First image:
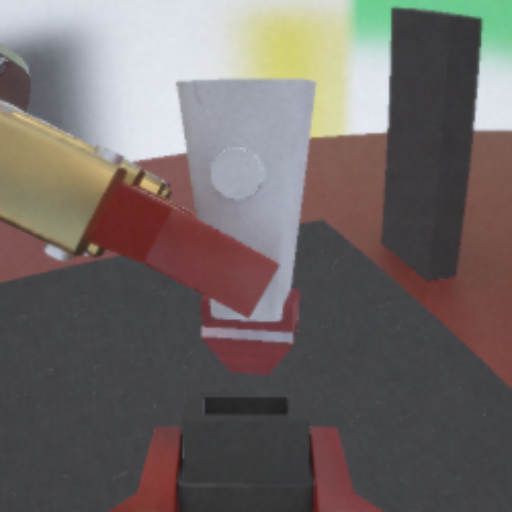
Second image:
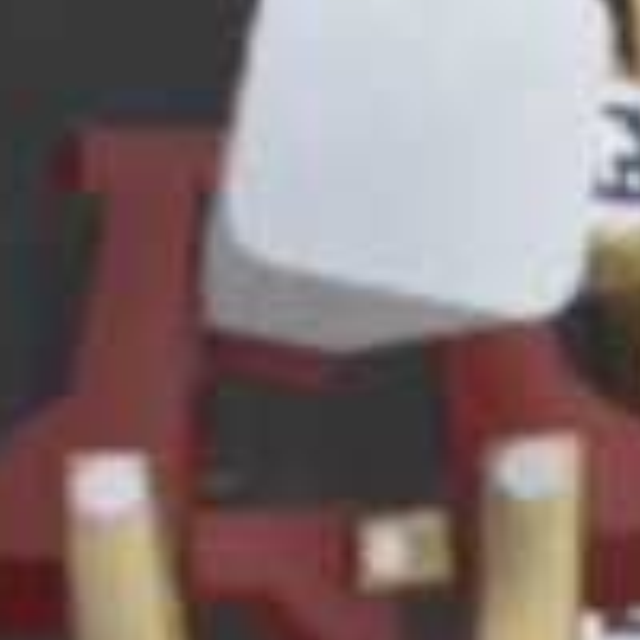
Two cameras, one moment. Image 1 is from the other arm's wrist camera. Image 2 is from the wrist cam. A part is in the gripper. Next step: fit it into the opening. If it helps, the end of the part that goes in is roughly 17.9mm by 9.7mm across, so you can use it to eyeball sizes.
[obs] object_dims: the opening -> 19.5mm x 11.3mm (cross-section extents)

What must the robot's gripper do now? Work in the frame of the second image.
Tilt the part's back end 9 degrees to the left, pivoting on its tip. Roll it 12 degrees anticlockwise, as seen from its back end. Shift the part 10.1 mm to the left and 1.6 mm toward the bottom of the picture. Then slide it straight in.
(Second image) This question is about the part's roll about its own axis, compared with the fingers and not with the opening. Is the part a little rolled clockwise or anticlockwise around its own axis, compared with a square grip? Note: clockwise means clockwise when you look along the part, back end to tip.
clockwise
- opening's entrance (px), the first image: [245, 405]
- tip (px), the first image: [251, 369]
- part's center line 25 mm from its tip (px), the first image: [251, 251]
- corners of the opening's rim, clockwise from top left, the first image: [204, 397], [286, 397], [289, 414], [201, 414]
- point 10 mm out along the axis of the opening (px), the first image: [245, 363]
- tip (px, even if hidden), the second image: [257, 291]
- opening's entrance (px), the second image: [146, 331]
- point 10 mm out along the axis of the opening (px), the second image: [143, 311]
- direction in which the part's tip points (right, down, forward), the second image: [-0.21, 0.24, 0.95]
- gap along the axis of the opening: 11.7 mm
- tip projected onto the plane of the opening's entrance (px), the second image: [253, 315]
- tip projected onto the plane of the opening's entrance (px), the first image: [251, 421]
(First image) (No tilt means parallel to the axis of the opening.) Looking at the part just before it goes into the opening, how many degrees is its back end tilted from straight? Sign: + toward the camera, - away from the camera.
+8°
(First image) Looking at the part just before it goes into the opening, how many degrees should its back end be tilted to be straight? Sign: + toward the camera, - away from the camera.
-8°
